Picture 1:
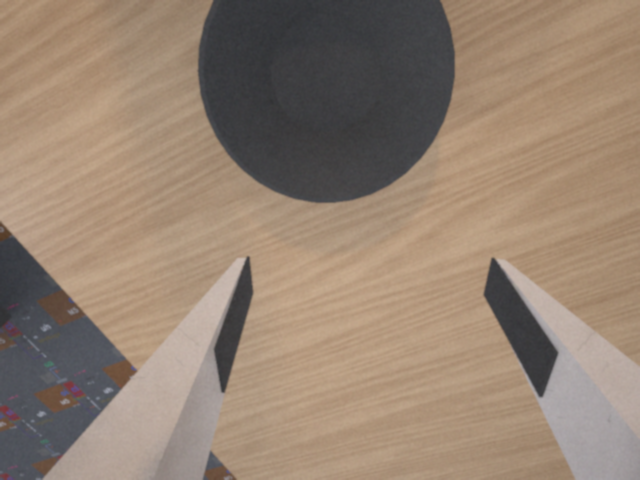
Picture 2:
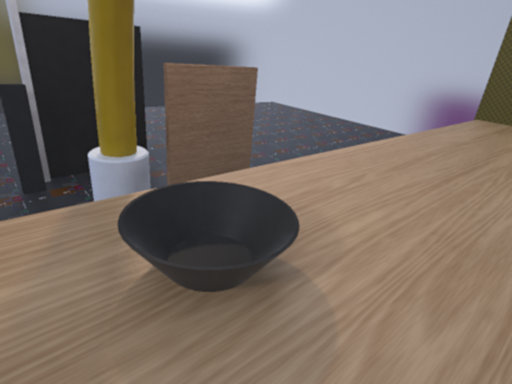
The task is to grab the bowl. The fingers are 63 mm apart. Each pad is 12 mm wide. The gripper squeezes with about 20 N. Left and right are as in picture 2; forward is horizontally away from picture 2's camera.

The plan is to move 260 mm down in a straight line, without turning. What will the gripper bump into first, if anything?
The bowl
